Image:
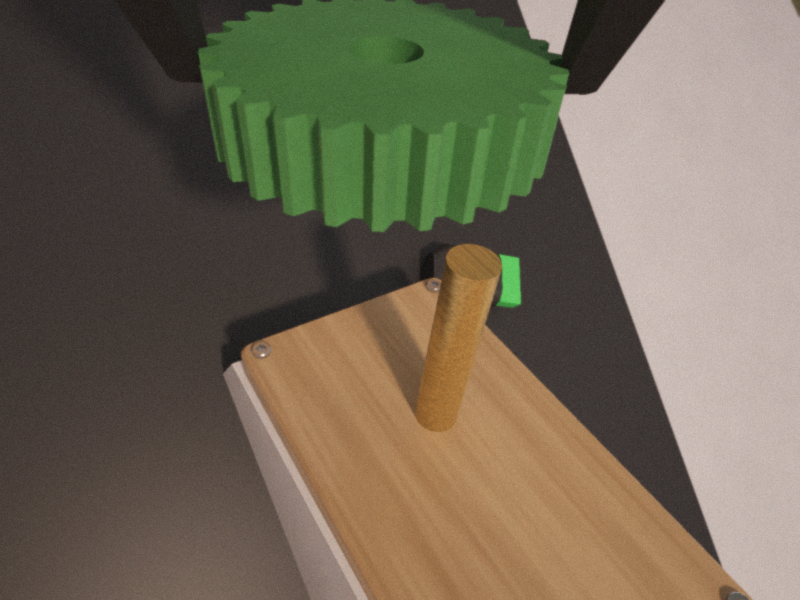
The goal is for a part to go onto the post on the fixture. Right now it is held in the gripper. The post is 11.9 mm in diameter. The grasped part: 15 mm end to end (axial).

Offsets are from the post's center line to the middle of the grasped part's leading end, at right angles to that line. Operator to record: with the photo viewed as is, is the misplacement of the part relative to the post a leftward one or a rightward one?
Leftward
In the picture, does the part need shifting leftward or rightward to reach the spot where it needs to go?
It needs shifting rightward.
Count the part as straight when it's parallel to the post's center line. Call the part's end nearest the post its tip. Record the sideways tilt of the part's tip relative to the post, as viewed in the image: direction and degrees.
Right, 3°
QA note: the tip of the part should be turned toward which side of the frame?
Left
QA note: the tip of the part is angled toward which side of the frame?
Right
